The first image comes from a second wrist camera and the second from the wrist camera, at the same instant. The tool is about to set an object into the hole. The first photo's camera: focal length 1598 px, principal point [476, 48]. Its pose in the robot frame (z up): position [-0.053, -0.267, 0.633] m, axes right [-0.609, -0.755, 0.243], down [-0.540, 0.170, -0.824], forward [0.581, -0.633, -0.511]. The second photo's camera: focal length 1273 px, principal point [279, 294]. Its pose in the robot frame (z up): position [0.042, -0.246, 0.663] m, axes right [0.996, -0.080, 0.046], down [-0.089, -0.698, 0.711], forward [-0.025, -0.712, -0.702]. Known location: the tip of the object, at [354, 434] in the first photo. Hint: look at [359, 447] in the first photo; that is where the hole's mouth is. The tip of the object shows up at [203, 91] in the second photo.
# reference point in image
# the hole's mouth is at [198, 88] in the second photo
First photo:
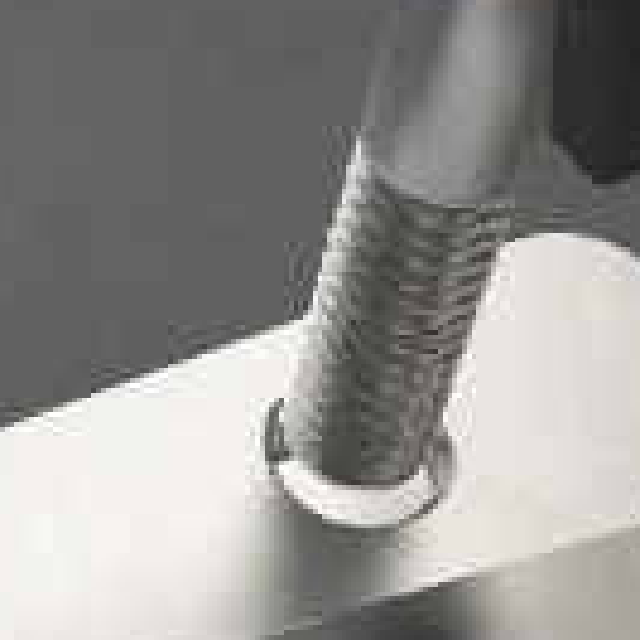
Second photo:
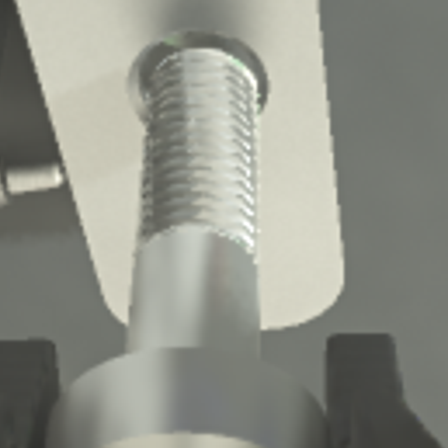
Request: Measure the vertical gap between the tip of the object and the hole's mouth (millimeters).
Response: 1.4 mm
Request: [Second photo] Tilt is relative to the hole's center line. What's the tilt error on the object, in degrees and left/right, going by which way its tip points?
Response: 1.6° right
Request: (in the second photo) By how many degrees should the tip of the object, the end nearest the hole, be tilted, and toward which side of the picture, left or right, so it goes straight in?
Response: 1.6° to the left
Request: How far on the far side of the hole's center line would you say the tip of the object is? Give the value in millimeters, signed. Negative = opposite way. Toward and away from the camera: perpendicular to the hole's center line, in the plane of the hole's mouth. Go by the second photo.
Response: -0.5
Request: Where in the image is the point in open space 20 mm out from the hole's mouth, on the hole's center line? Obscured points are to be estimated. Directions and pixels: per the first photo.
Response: [402, 301]
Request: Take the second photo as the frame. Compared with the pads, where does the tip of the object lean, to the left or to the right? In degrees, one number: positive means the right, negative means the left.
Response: 0.0
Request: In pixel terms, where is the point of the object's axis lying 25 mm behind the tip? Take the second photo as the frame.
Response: [198, 207]
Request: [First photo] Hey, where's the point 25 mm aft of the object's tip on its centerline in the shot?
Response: [411, 252]
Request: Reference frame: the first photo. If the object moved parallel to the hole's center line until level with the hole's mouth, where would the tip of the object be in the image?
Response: [352, 443]
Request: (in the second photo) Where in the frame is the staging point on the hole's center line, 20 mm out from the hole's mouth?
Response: [198, 178]
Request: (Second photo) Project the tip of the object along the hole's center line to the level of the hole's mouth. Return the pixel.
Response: [203, 85]
